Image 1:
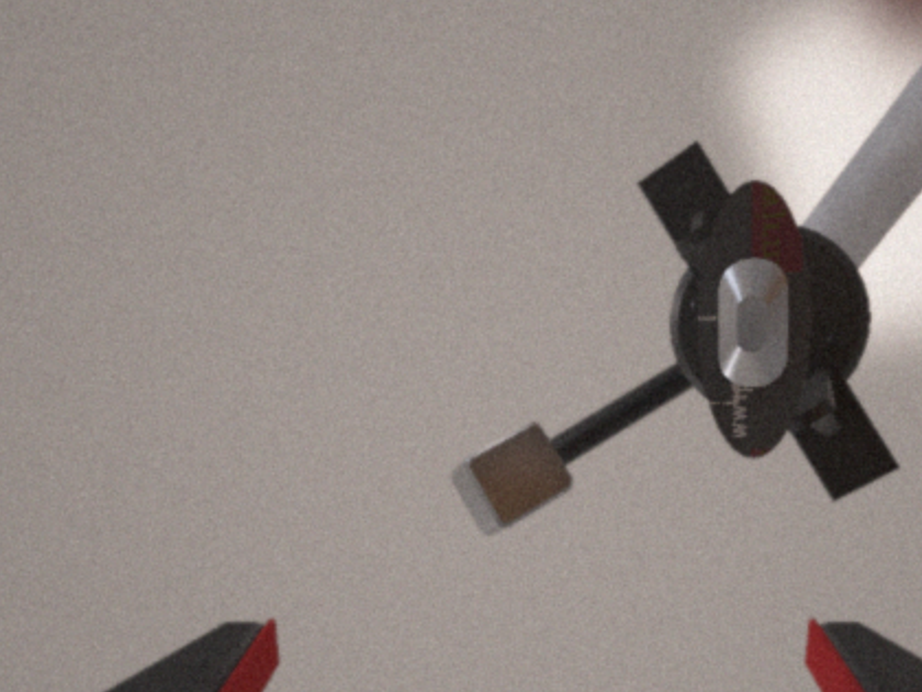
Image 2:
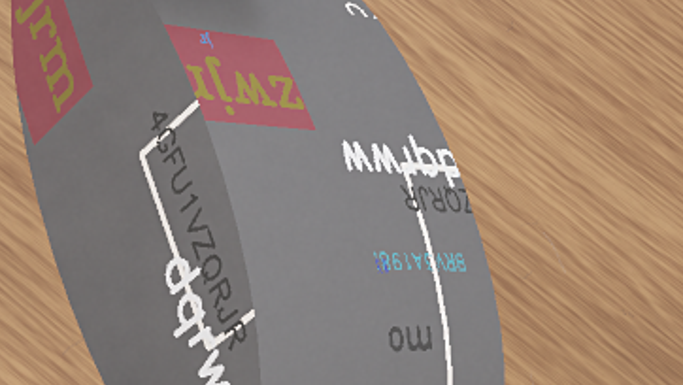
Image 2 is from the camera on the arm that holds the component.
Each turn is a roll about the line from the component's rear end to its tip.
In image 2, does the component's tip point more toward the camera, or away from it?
away
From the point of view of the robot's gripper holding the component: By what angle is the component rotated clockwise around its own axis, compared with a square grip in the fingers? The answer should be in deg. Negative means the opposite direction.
-30.9
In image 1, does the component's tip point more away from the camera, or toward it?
toward
